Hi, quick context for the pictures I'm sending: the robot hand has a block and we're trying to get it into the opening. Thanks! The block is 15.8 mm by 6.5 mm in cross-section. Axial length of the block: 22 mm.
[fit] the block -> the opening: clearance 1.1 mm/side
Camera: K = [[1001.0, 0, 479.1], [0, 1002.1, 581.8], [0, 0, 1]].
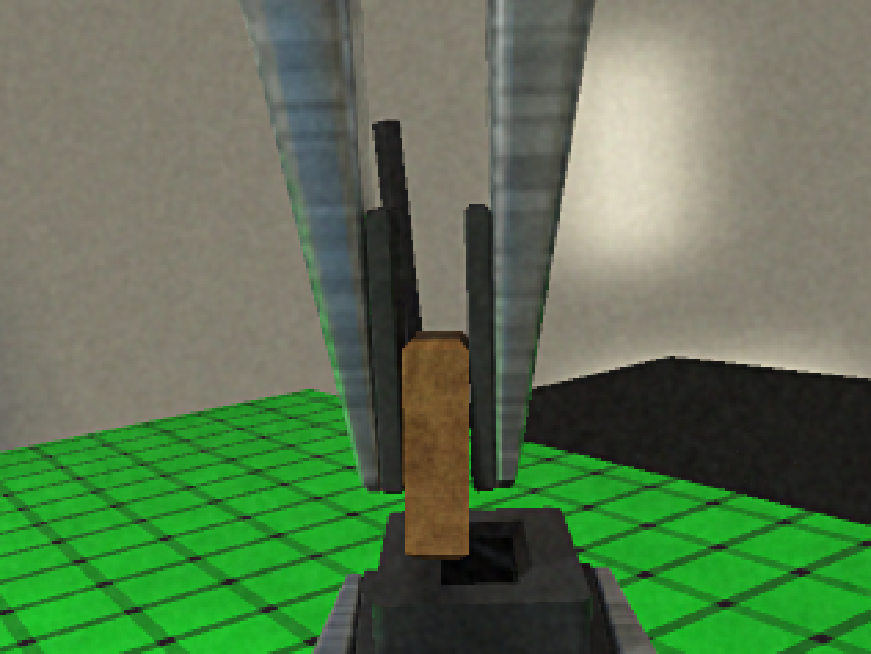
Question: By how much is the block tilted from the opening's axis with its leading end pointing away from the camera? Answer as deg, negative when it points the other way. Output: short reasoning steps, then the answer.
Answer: If it were straight, the block would be seen about 71° from end-on
It's seen about 74° from end-on
Its rear end leans 74 - 71 = 3° away from the camera, so its leading end points toward the camera
Answer: -3

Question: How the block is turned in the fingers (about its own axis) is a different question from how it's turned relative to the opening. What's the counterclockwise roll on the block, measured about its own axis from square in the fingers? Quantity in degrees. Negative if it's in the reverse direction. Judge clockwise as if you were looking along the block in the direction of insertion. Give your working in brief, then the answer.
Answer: Across its leading end, its midline runs from (418, 541) to (460, 541)
Square in the fingers, that would run from (418, 541) to (460, 541)
So it's rolled about 0°
Answer: 0

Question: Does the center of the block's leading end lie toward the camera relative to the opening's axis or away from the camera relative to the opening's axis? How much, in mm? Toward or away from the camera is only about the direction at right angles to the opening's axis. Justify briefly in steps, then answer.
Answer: Leading end at (439, 541), opening at (478, 550)
Gap along the axis ≈ 1.7 mm
Pushed straight in, it lands at (439, 555)
Its miss has a component of 4.1 px toward the camera
Scale that way ≈ 3.0 px/mm
Offset = 4.1 / 3.0 = 1.4 mm
Answer: toward, 1.4 mm

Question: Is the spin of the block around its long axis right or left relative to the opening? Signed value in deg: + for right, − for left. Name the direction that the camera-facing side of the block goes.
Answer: -1

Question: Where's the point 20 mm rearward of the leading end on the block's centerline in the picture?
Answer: (438, 359)

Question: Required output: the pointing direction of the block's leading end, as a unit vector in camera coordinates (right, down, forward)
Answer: [-0.01, 0.95, 0.31]

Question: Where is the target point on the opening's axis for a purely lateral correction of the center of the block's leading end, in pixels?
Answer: (477, 536)
